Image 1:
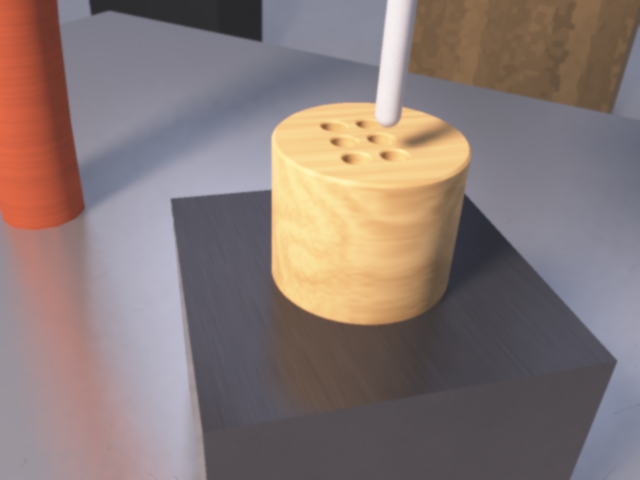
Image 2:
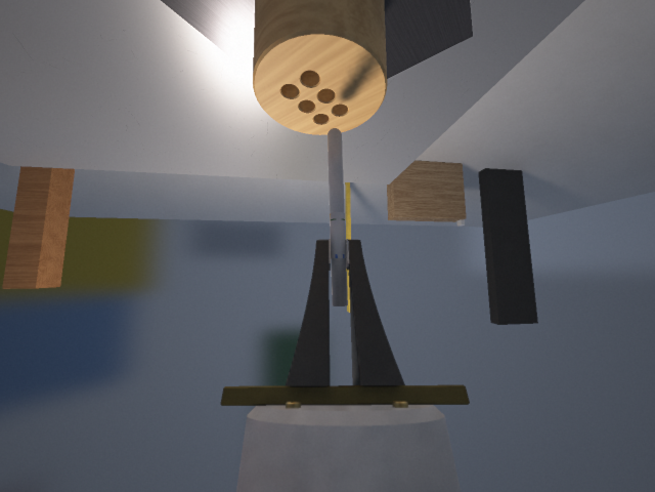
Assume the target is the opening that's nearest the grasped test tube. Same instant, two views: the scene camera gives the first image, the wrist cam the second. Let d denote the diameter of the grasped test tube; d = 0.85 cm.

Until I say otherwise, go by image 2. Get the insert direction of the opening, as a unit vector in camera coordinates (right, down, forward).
[-0.01, -0.99, 0.11]
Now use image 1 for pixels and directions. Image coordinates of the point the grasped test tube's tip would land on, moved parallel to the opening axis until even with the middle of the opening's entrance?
[383, 155]
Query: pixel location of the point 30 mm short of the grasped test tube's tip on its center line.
[398, 34]
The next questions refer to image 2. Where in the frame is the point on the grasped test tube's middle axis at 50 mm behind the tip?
[337, 213]
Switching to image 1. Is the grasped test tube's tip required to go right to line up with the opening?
yes
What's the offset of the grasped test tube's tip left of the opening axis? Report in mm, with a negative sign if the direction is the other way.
3.6
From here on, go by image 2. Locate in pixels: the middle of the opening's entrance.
[339, 110]
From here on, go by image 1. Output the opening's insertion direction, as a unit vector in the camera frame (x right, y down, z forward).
[-0.04, 0.84, 0.54]
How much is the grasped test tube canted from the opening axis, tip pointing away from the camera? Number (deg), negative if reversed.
1
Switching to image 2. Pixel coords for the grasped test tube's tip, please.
[334, 129]
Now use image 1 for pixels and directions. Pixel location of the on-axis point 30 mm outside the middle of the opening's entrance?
[404, 67]
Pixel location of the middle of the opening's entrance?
[394, 155]
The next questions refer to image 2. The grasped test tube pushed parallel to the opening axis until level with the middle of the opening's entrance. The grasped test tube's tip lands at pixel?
[334, 112]
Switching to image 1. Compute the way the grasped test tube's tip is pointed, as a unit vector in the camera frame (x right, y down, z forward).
[-0.06, 0.83, 0.56]
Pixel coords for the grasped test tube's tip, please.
[386, 126]
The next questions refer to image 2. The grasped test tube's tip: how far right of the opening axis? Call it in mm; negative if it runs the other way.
-3.4
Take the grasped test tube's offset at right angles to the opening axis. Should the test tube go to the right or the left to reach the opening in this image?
The right
